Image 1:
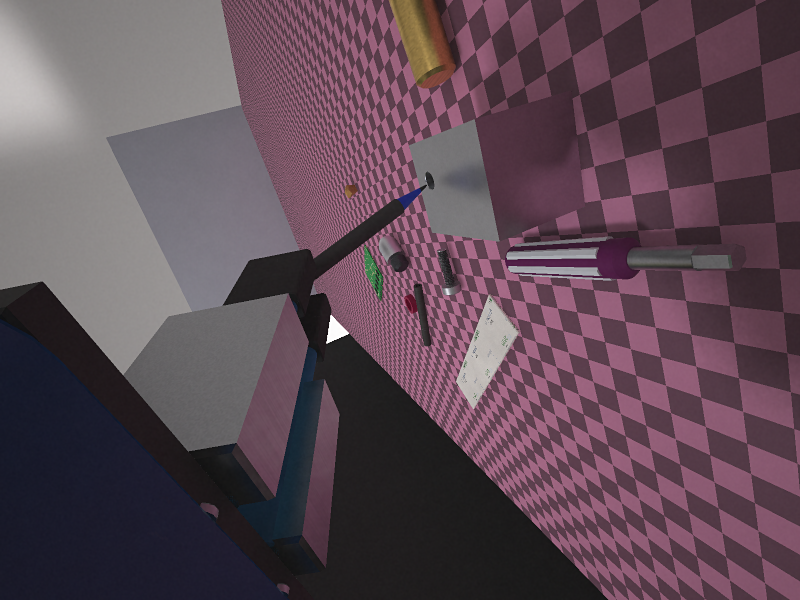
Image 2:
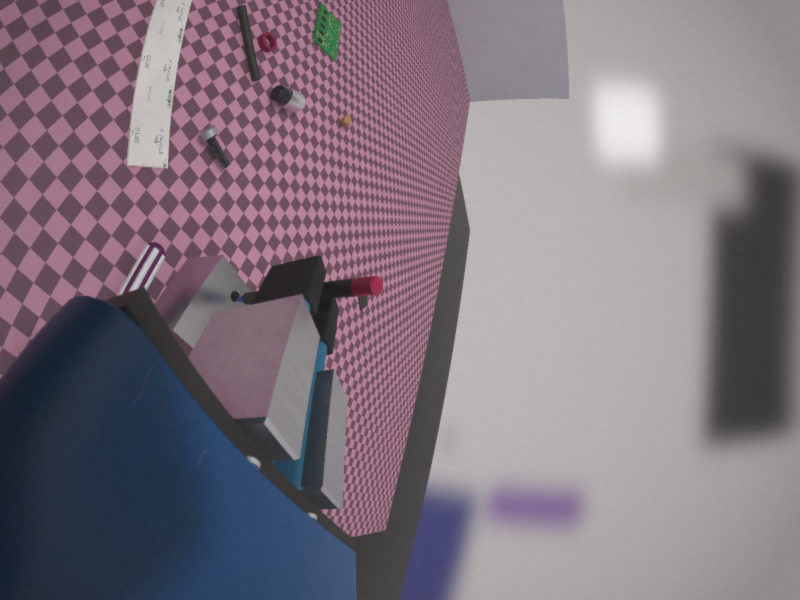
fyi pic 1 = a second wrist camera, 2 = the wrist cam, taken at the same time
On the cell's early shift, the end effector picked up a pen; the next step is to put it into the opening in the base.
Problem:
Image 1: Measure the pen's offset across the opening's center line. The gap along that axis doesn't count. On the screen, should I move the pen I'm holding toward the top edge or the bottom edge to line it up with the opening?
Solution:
top
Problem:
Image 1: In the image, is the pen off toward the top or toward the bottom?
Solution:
Bottom
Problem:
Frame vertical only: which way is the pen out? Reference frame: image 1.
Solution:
Toward the bottom
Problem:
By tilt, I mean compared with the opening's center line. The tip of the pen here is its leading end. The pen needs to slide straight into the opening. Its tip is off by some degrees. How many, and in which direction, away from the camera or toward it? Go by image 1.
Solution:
6 degrees, away from the camera.
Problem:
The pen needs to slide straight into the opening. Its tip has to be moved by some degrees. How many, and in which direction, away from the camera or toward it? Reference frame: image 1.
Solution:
6 degrees, toward the camera.
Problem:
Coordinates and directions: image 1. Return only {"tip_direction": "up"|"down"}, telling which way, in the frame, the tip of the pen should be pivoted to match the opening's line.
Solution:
{"tip_direction": "down"}
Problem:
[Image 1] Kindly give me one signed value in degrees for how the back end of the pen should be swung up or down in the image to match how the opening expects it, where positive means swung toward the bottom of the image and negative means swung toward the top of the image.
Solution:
-16°
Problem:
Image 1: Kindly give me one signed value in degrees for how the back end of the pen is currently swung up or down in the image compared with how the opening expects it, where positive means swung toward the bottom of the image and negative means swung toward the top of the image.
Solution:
+16°
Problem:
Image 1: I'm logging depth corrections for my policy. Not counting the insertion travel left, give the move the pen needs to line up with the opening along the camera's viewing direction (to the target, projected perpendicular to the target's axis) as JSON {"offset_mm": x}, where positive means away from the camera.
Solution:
{"offset_mm": 4}
